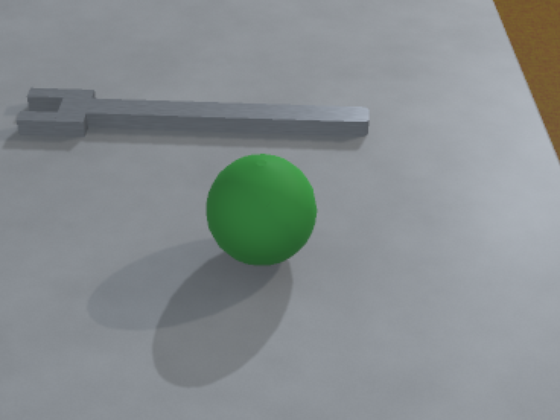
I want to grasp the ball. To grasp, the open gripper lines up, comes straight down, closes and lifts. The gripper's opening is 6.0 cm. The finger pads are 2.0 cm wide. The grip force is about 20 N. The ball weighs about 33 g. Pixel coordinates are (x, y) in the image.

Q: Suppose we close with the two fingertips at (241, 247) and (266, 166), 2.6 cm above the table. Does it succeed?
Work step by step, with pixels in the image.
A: Way in: clear.
The fingers overlap it by 2.1 cm from their tips.
Width at the pads: 4.5 cm
Once gripped, the pads press on it about 10° from head-on.
Weight: about 33 g
Center of mass: (261, 210), 0.3 cm horizontally from the middle of where it's gripped
The pads can hold that.
Answer: Yes.
